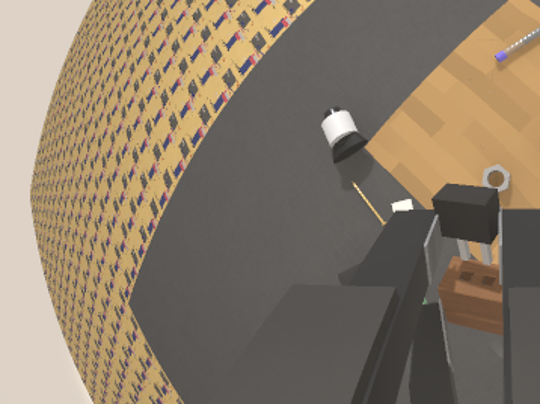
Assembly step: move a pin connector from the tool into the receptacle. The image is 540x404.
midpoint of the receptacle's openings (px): (476, 277)
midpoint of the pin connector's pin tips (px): (477, 260)
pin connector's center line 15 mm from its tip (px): (470, 223)
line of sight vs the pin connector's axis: 49 degrees
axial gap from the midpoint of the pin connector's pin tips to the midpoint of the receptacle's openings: 6.8 mm
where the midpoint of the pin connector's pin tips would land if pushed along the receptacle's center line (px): (478, 273)
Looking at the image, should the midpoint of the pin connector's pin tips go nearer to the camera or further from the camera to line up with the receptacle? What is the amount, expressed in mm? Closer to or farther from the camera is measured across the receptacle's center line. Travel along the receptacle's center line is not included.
1.8 mm nearer
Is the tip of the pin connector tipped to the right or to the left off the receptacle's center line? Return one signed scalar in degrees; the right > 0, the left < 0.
3
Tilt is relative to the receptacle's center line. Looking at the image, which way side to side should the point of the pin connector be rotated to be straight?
Left
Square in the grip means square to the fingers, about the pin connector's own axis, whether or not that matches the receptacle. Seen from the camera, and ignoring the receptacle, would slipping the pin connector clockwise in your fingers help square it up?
No
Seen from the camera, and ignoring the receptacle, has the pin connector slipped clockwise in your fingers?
Yes
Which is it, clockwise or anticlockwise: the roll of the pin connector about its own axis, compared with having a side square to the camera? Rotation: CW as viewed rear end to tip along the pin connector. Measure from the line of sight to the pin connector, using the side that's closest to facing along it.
clockwise
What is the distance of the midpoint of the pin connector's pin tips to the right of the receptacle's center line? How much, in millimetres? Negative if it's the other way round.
0.8
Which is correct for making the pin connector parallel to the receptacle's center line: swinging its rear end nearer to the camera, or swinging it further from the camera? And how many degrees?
7 degrees nearer
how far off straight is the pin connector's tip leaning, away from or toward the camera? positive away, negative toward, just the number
-7°
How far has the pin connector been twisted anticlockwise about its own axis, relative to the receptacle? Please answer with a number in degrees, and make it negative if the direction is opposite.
-5
